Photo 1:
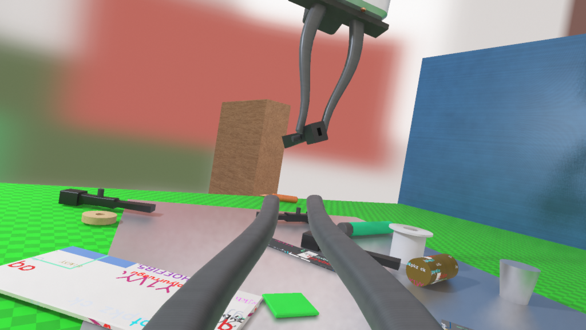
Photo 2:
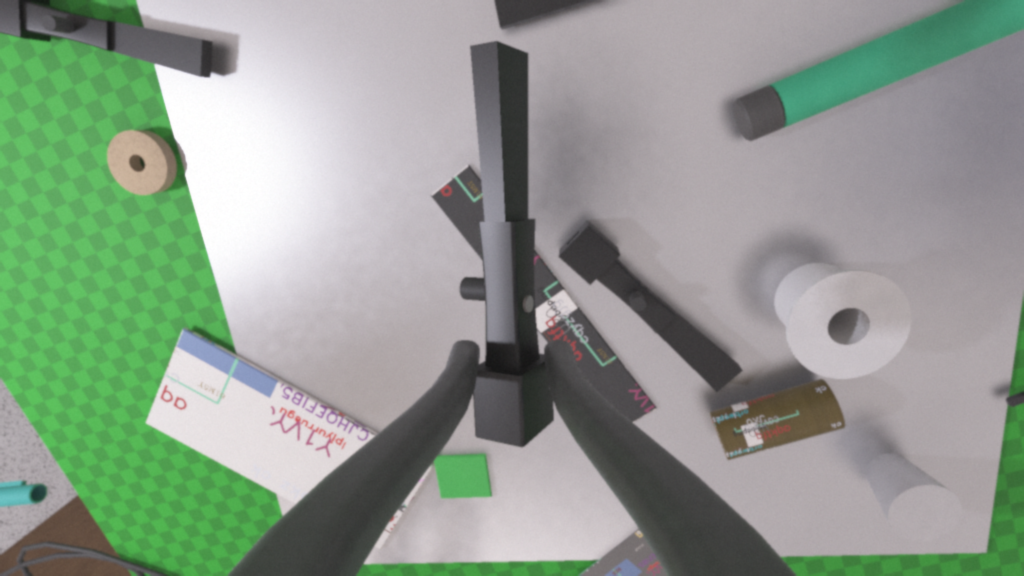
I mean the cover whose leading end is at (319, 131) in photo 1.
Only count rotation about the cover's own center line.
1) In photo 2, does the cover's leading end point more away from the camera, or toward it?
away

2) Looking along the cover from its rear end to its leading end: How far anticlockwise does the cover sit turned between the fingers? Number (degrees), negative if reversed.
-29
